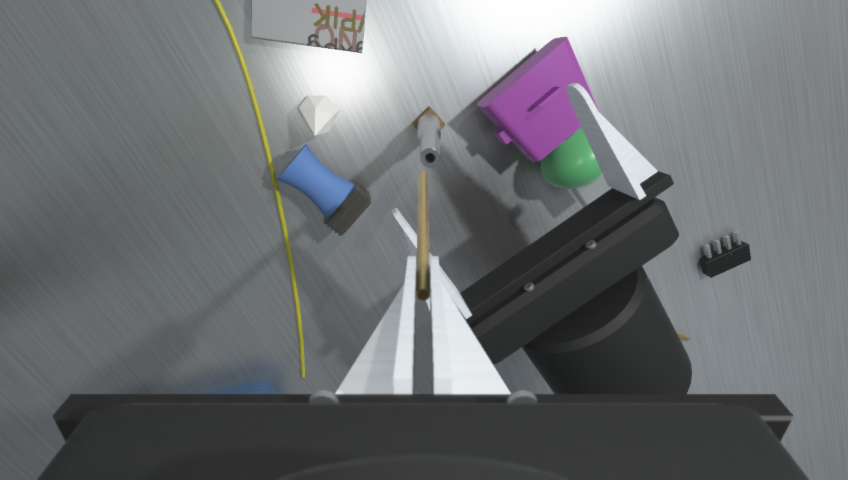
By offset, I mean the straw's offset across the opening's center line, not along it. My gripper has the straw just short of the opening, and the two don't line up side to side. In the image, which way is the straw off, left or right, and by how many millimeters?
Left, 3.5 mm

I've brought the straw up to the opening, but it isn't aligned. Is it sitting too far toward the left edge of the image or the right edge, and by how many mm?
The left edge, 3.5 mm

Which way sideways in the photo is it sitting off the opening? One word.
left
